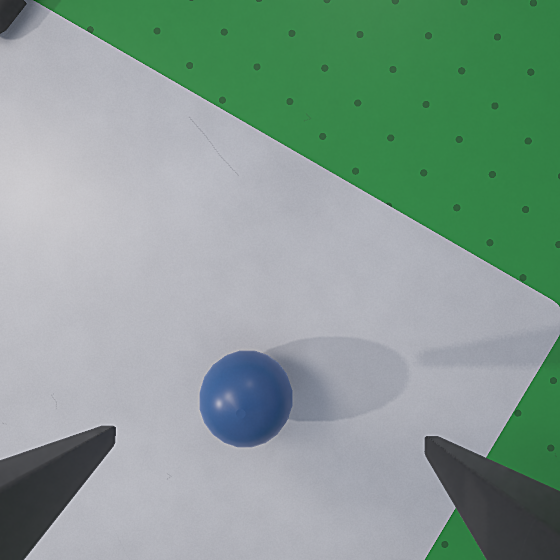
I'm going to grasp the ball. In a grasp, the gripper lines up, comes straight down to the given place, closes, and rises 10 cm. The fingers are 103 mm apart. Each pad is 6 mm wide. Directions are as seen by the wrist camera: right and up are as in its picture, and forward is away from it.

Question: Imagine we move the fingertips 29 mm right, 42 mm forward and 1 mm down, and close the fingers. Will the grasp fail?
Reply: Yes

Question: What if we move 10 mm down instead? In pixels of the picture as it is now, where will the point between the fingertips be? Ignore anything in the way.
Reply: [270, 469]

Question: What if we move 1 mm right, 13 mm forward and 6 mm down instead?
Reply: [271, 441]

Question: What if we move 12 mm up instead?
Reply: [268, 403]

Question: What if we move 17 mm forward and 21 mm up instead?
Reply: [270, 366]

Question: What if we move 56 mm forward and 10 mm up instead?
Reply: [272, 370]

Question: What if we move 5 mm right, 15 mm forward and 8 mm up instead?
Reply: [284, 402]

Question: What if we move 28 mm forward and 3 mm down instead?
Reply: [270, 419]
